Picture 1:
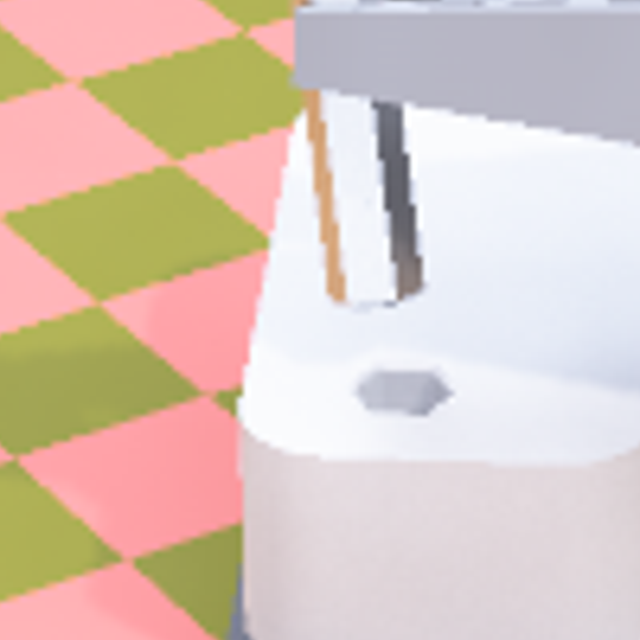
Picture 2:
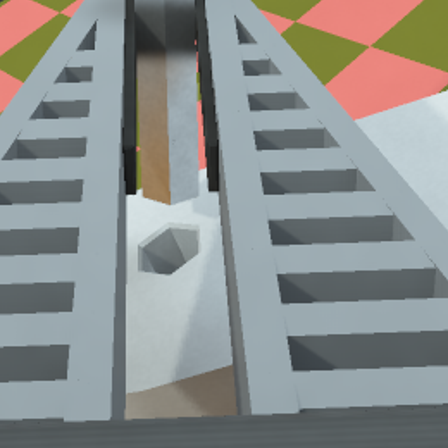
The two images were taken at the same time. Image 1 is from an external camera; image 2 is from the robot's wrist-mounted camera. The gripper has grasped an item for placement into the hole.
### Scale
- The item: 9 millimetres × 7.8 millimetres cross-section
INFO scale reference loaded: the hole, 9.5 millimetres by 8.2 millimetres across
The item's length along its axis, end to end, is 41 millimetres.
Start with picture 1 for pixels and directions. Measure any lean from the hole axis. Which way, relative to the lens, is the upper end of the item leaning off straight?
Away from the lens

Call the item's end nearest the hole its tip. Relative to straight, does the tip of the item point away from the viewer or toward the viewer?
toward

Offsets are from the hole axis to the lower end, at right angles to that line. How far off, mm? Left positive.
2 mm

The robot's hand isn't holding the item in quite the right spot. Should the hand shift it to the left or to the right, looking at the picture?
It should shift it to the right.

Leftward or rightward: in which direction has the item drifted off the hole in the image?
Leftward

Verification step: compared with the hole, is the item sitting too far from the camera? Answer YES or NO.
YES

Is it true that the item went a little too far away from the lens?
Yes

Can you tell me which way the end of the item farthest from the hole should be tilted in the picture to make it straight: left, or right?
Right
